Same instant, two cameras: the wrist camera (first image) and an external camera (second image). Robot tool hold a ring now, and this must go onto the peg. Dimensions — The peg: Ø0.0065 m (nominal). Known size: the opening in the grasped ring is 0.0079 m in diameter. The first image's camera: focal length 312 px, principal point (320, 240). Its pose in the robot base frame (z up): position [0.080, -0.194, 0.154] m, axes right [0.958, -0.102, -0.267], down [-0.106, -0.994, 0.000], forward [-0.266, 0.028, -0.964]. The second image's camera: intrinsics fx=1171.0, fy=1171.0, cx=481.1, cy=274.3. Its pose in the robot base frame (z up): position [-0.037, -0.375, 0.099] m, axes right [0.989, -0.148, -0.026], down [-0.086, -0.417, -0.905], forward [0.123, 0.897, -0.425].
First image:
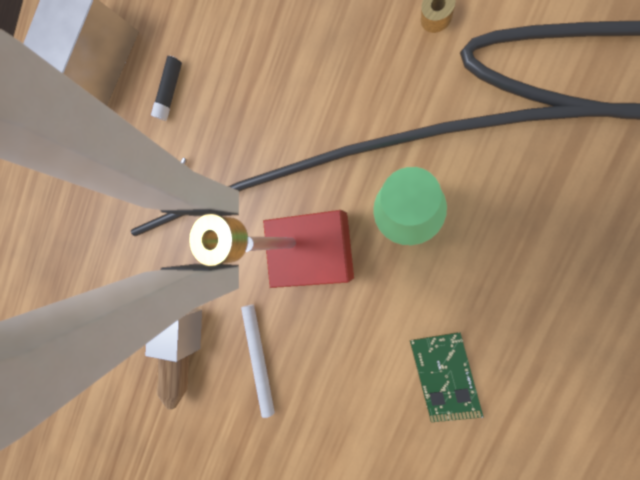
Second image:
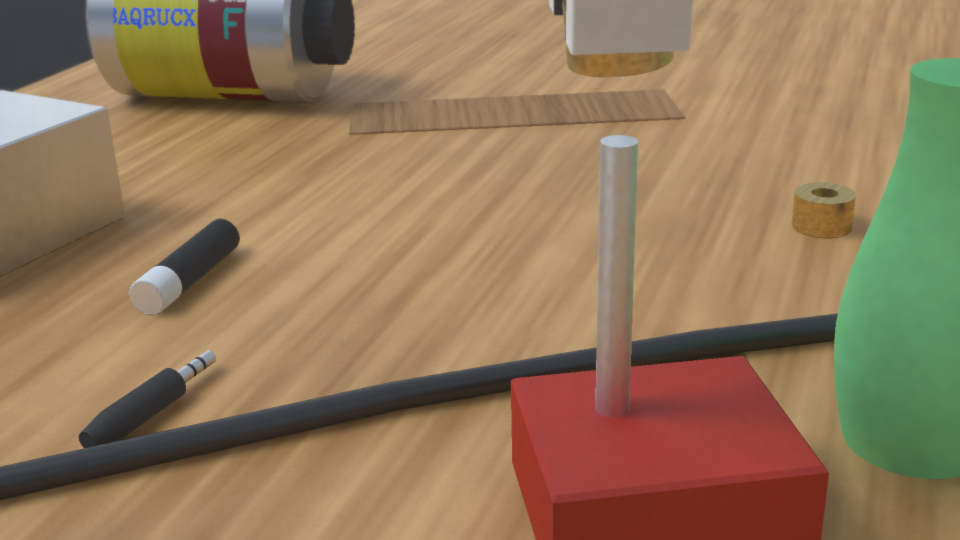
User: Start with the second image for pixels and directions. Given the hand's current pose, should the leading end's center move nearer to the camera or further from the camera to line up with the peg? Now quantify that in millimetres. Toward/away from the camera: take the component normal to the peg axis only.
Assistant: 2 mm nearer
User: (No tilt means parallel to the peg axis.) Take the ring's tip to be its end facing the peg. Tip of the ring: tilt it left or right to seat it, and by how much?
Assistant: Left by 4.9°
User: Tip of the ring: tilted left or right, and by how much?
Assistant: Right by 4.9°
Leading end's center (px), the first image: (229, 240)
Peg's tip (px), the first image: (246, 243)
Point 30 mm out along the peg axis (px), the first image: (202, 244)
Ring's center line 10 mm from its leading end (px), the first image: (212, 239)
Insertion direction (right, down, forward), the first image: [0.27, 0.00, 0.96]
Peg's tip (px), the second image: (619, 141)
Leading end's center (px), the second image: (620, 62)
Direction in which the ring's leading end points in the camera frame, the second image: [0.11, 0.90, 0.42]
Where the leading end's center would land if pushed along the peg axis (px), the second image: (618, 138)
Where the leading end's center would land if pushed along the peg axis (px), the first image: (246, 240)
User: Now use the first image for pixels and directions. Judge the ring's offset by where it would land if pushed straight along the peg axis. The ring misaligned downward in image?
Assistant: No
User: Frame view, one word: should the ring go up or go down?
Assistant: down
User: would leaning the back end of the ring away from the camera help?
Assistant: no
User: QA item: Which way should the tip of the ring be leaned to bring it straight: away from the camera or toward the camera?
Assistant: The tip should be leaned 4.9° away from the camera.
